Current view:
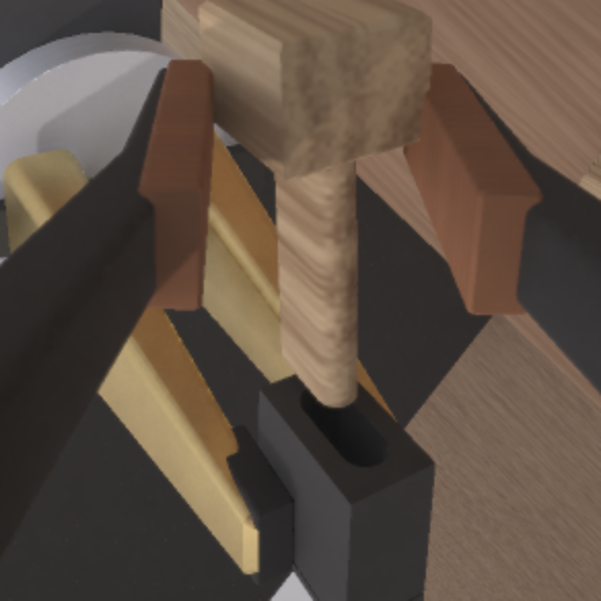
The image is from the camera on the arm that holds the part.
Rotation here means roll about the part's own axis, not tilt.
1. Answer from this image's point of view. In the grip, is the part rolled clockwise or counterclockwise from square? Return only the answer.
counterclockwise

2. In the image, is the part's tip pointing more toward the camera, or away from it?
away

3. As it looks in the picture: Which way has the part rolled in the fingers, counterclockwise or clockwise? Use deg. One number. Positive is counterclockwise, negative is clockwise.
+28

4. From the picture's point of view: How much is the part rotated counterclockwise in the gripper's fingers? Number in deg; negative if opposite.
+28
